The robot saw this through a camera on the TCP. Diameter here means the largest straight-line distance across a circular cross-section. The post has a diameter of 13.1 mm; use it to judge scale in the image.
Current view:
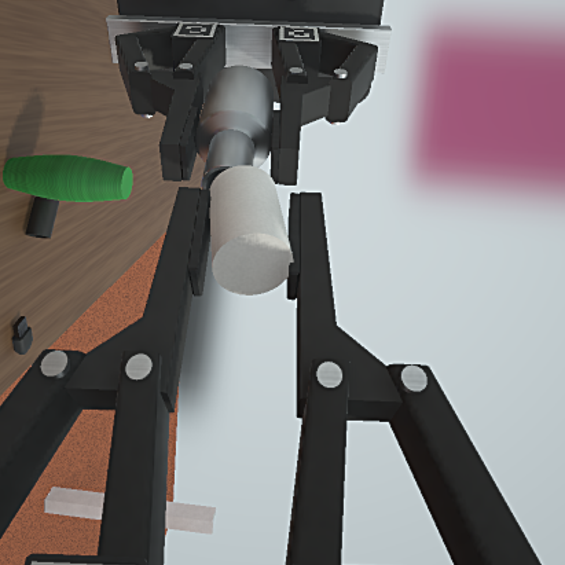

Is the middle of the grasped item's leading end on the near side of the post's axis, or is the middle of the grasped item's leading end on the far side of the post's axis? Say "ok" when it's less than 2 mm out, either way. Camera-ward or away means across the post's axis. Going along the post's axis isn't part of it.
ok

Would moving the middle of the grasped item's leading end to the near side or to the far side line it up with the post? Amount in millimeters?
0.0 mm

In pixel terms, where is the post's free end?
(226, 186)

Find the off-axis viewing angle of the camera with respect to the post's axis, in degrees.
37

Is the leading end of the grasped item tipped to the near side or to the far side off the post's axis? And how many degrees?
5 deg to the far side

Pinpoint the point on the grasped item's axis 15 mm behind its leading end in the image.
(247, 229)

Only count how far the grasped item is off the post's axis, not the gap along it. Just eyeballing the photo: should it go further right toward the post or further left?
It should go further left.

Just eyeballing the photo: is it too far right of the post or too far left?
It's too far right.

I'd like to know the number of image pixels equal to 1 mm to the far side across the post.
3.1

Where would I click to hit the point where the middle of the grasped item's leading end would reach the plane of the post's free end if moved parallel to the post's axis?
(243, 188)

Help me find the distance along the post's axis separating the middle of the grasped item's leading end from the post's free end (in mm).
2.2

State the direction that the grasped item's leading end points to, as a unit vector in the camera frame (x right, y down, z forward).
[-0.13, -0.51, 0.85]

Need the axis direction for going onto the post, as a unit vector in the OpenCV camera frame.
[0.02, -0.56, 0.83]

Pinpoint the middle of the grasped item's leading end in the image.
(242, 193)

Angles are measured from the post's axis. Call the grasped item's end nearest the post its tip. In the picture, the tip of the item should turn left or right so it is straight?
right

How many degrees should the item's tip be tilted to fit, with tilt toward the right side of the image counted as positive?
8°
